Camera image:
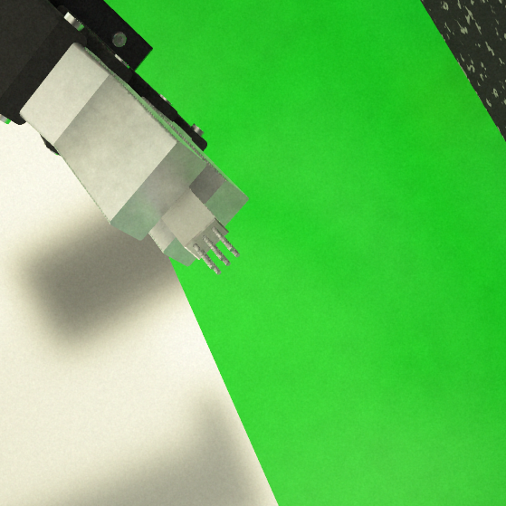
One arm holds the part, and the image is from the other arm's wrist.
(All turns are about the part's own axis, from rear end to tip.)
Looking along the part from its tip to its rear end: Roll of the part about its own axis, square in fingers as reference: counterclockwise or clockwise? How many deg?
7.5° clockwise
